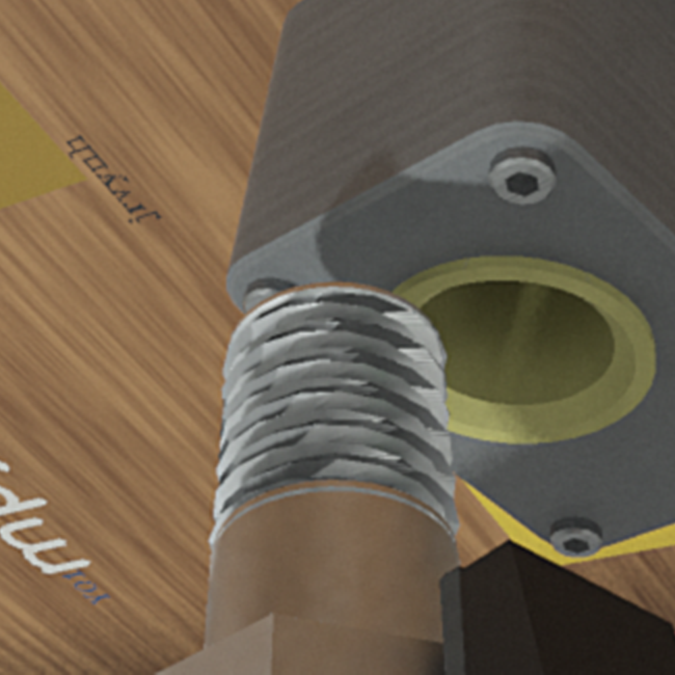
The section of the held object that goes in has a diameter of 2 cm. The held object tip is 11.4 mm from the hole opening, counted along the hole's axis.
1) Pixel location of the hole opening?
[510, 360]
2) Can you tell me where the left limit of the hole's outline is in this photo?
[407, 349]
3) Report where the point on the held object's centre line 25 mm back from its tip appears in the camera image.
[335, 618]
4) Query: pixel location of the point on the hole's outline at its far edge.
[502, 420]
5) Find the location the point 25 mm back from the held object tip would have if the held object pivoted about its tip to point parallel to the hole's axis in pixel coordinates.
[296, 625]
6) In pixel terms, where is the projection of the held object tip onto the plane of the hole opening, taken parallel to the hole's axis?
[349, 251]
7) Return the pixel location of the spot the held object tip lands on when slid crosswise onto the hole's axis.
[508, 461]
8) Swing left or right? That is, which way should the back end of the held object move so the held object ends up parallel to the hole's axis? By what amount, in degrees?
left, 7°
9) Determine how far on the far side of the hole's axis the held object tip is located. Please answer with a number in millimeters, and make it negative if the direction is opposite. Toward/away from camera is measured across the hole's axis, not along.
-14.3
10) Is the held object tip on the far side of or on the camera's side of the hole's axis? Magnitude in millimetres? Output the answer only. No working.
camera's side, 14.3 mm
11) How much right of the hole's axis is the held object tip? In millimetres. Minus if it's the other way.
-16.7
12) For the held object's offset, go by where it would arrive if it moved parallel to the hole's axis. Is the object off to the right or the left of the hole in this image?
The left
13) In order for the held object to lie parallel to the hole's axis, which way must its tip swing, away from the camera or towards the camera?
towards
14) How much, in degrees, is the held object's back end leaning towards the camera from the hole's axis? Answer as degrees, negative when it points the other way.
3
